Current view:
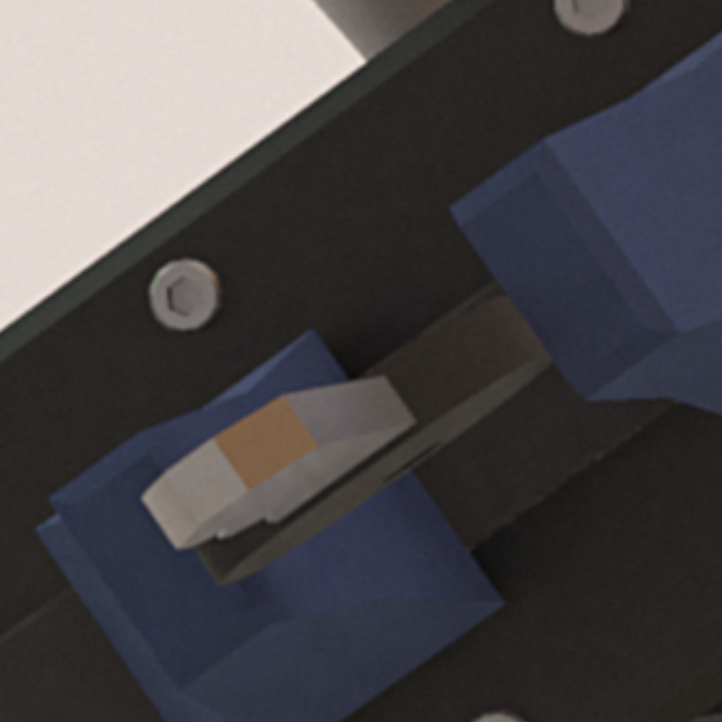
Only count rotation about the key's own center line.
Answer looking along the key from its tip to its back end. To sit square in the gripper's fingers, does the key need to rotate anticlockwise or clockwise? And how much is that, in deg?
0°
